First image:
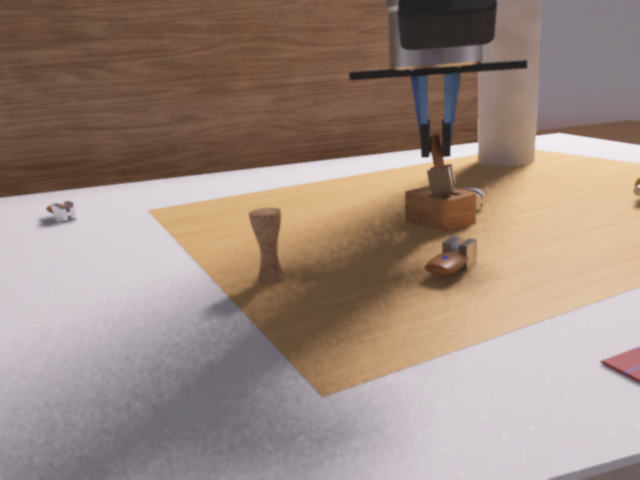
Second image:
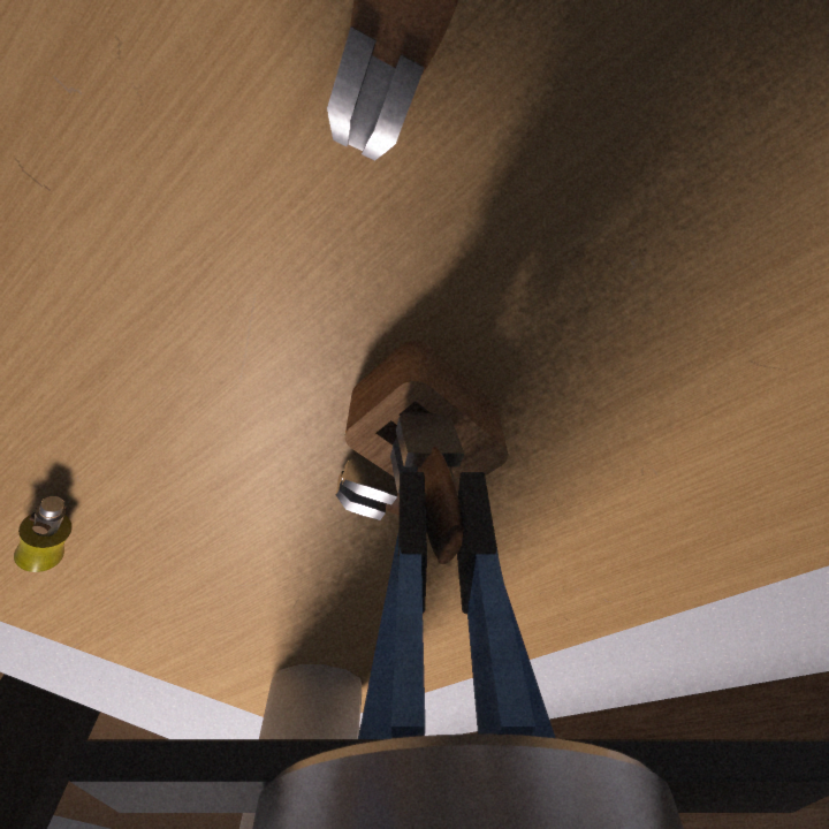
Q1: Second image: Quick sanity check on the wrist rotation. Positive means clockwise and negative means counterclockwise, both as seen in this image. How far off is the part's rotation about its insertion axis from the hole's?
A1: -34°

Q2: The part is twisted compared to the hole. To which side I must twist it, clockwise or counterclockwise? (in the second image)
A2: Clockwise

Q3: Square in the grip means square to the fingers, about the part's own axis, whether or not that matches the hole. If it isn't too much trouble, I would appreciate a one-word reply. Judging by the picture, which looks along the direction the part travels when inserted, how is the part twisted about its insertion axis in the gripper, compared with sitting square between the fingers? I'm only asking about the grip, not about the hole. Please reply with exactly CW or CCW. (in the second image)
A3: CW

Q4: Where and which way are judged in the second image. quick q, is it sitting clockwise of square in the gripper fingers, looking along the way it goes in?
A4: yes

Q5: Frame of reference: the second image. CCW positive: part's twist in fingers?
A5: -11°

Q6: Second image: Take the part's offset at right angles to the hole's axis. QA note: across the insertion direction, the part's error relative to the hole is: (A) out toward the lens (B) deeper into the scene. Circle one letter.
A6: A

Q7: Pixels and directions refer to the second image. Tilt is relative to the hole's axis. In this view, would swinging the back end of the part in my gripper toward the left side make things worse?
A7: No
